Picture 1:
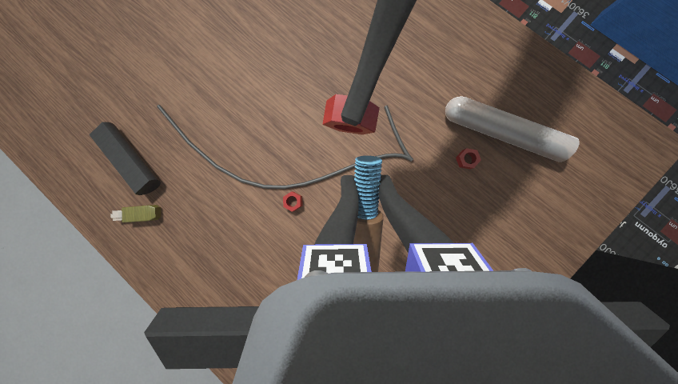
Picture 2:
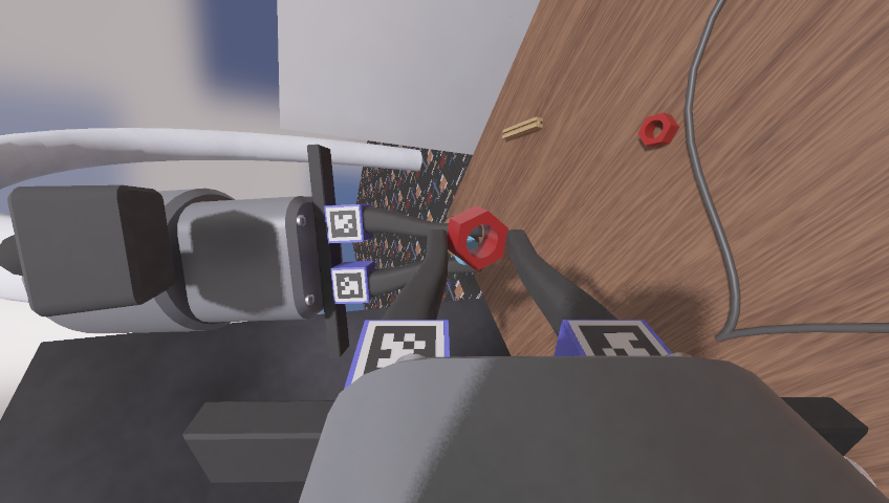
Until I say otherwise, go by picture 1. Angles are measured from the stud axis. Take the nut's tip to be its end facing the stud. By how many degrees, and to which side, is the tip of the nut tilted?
7° to the left
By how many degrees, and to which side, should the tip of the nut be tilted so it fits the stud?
7° to the right
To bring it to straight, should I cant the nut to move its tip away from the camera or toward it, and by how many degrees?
Tip away from the camera, 20°
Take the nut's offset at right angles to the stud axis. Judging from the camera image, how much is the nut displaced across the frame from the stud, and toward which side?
9.1 mm toward the left
